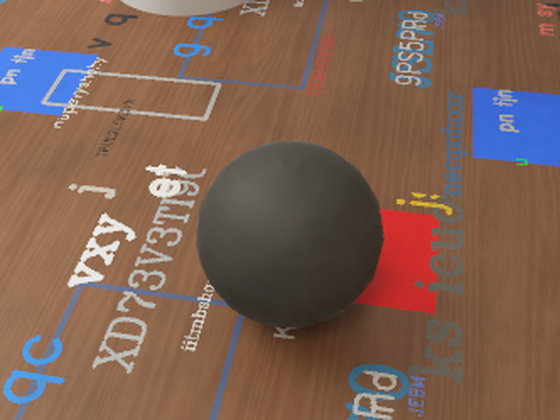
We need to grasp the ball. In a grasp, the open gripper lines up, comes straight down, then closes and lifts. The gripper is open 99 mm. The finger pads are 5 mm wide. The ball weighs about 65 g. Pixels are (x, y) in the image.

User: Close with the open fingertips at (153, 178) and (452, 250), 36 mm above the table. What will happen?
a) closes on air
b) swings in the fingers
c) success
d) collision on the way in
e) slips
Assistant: c
